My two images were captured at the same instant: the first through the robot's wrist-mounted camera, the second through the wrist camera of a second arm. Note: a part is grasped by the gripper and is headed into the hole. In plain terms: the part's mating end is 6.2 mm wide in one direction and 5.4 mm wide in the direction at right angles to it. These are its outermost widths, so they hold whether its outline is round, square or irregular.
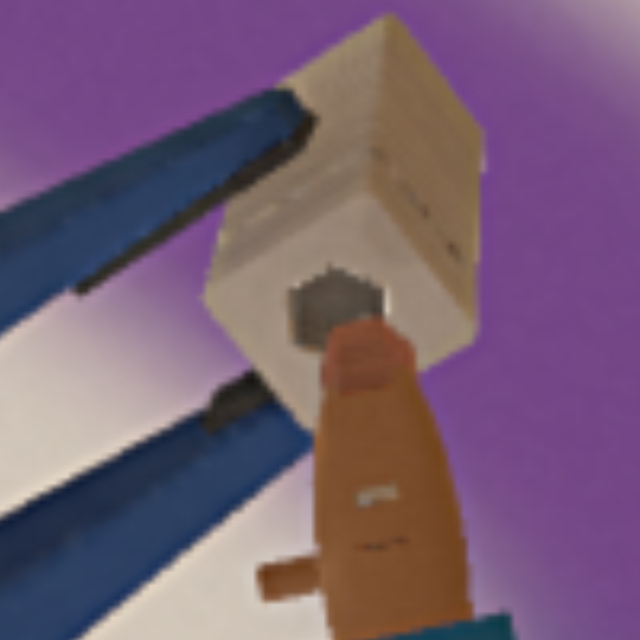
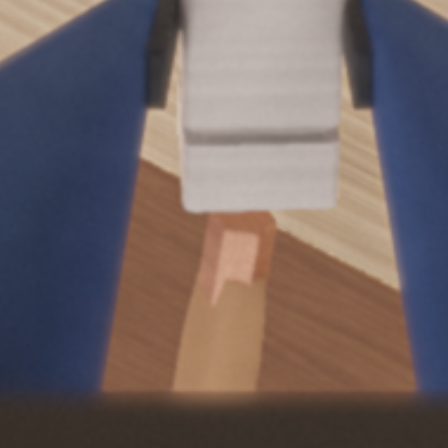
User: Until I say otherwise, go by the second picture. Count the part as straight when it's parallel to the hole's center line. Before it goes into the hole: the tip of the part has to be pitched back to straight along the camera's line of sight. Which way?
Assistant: Away from the lens
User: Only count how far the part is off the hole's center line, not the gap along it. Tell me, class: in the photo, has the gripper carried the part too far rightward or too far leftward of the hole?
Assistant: It has carried it too far leftward.
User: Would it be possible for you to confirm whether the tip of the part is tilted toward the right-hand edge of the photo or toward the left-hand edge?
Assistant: It is tilted toward the right-hand edge.
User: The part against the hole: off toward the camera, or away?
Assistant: away
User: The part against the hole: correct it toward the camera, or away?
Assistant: toward the camera
